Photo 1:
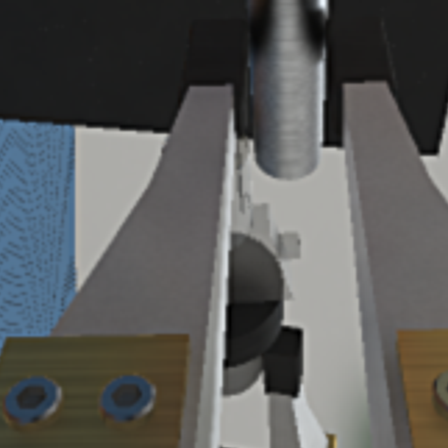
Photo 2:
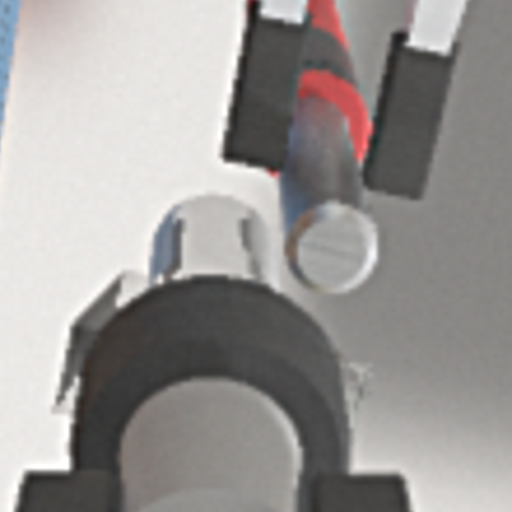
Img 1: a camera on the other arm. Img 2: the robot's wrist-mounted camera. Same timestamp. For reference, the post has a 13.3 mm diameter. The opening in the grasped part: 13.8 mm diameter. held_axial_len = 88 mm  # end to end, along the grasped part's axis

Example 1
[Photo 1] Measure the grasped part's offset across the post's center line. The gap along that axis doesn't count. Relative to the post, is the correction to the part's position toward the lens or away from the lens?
Toward the lens

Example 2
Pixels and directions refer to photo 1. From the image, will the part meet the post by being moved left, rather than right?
No
